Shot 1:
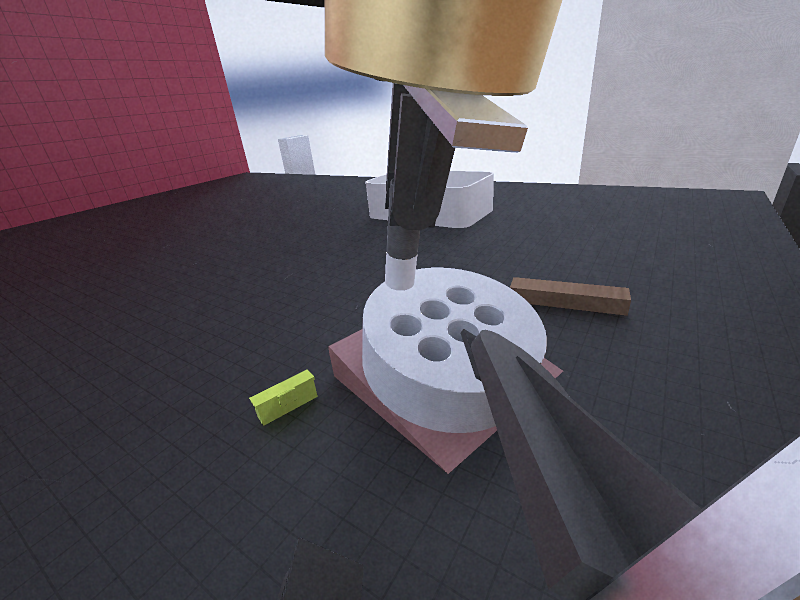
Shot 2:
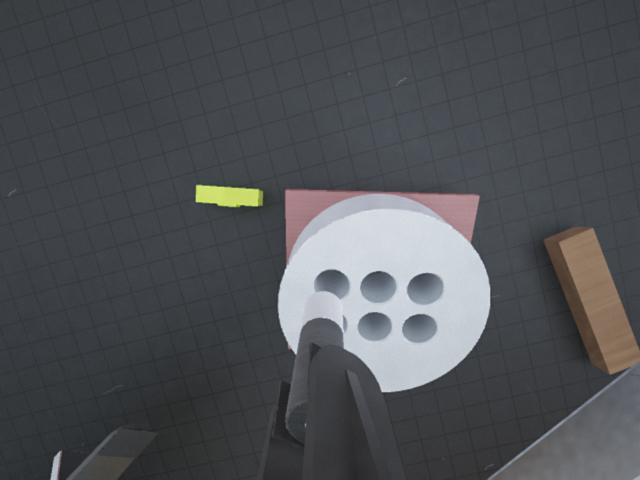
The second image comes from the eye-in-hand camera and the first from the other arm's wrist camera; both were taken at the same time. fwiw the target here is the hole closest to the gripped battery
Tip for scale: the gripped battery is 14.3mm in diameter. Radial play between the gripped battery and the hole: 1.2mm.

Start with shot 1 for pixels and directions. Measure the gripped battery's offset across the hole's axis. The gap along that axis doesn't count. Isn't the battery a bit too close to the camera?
No

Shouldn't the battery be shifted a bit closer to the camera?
Yes

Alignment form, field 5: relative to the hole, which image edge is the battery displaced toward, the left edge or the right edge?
Left edge

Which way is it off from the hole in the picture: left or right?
Left
